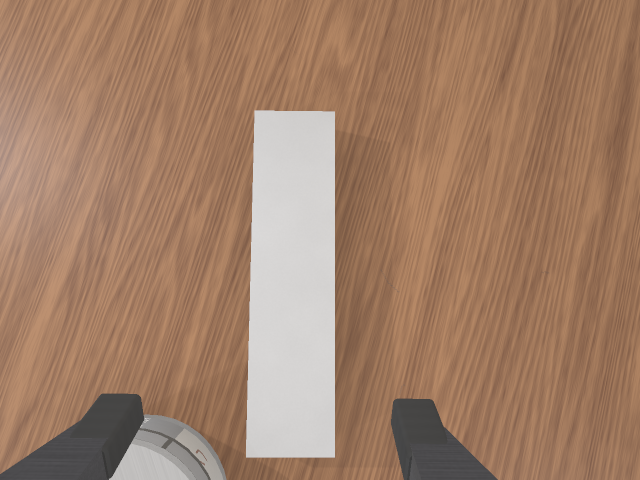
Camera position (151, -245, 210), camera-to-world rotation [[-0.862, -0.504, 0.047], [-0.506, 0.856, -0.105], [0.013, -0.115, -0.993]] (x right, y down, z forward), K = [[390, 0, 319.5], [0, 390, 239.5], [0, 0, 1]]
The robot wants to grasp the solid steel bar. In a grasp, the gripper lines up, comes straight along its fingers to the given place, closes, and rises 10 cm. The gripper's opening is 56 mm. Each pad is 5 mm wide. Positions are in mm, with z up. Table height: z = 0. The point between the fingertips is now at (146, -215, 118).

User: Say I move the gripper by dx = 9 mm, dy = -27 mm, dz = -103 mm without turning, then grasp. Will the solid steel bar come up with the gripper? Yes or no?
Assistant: Yes
